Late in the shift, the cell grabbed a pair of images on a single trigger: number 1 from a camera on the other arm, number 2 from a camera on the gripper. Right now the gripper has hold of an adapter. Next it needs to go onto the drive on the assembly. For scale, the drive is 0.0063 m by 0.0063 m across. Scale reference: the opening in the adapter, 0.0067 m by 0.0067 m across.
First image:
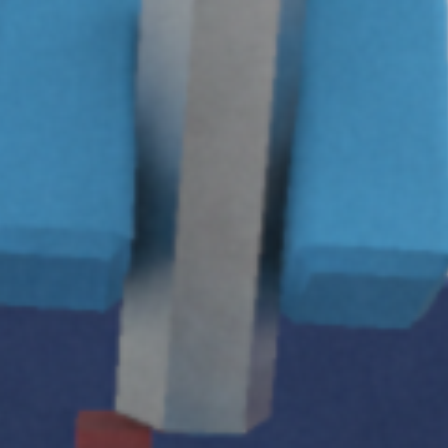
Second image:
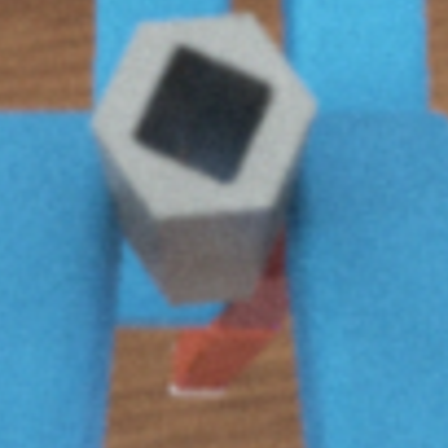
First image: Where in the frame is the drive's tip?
(113, 420)

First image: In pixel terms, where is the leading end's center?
(193, 416)

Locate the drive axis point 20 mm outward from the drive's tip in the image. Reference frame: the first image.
(114, 191)

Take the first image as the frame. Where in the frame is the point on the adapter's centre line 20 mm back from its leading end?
(210, 186)

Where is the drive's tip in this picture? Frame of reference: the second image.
(283, 241)

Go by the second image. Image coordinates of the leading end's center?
(204, 234)

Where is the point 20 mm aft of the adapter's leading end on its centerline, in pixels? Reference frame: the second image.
(204, 194)

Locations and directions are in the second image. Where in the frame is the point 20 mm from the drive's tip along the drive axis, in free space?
(309, 202)

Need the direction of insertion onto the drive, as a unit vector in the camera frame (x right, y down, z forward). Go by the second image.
[-0.06, 0.34, 0.94]

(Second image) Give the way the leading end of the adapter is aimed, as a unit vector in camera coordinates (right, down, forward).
[0.00, 0.34, 0.94]

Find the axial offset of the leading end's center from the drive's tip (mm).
1

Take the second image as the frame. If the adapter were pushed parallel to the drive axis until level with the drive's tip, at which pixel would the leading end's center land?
(203, 235)

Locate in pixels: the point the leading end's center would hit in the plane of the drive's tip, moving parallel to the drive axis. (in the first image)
(192, 422)

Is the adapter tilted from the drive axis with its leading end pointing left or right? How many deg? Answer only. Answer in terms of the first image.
3.2° left

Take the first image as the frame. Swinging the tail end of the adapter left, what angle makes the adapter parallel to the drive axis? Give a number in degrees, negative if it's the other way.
3.2

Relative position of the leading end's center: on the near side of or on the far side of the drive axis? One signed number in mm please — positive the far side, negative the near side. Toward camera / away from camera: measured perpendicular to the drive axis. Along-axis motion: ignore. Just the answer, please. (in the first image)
0

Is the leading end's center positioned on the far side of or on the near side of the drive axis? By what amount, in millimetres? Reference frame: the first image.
0 mm

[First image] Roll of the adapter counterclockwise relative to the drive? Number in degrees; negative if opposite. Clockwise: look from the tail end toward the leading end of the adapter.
-25.0

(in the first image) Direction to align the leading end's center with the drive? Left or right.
Left

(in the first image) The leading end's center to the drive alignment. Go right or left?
Left

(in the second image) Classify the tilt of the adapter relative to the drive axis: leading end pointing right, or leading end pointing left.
Right

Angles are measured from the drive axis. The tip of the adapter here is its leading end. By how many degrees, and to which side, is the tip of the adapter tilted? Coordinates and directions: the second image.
3.2° to the right

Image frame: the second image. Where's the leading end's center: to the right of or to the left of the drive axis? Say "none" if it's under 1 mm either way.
Left

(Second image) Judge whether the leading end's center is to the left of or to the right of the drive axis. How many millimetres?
7 mm left
